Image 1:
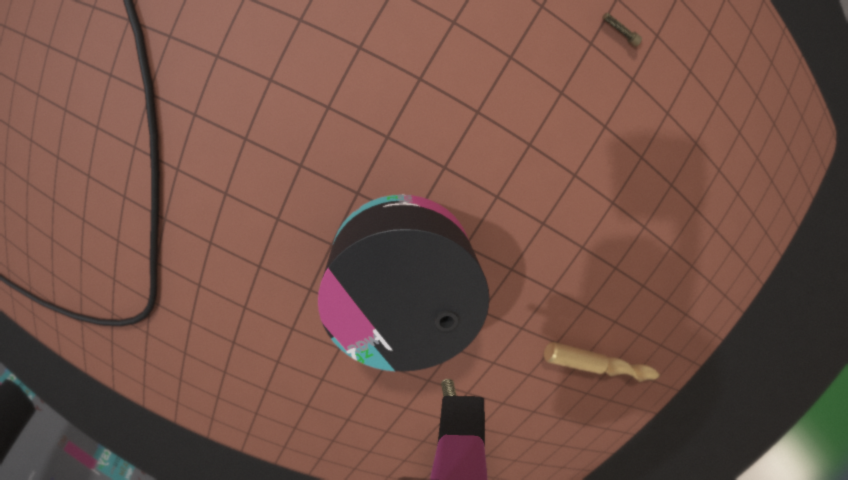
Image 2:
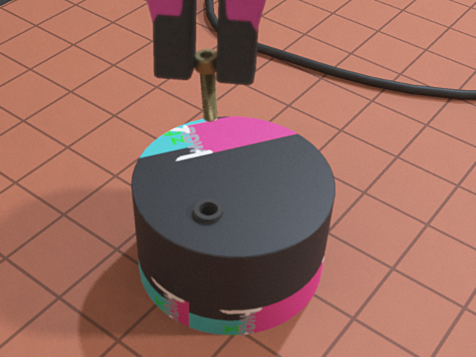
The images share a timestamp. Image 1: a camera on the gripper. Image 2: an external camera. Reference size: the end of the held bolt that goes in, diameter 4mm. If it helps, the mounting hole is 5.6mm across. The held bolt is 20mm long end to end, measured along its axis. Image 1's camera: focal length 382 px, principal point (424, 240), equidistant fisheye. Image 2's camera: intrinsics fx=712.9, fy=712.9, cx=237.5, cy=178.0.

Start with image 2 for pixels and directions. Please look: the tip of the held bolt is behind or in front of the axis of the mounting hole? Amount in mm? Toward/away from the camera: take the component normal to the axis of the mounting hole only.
3.7 mm behind
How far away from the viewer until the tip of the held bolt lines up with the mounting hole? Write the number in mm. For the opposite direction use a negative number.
-3.7
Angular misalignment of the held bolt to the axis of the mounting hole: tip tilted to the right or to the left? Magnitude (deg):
3 degrees right
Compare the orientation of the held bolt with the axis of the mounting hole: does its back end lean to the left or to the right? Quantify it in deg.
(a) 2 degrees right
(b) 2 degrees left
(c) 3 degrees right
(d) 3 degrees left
d
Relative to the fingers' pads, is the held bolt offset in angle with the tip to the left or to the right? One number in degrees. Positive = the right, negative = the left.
3
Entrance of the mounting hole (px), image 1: (446, 322)
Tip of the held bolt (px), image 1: (447, 382)
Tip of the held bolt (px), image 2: (210, 117)
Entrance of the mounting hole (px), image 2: (208, 208)
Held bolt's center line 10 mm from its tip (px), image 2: (208, 86)
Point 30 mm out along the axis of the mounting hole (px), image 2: (208, 128)
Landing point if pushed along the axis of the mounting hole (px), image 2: (209, 199)
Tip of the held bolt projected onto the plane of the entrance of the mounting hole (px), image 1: (436, 323)
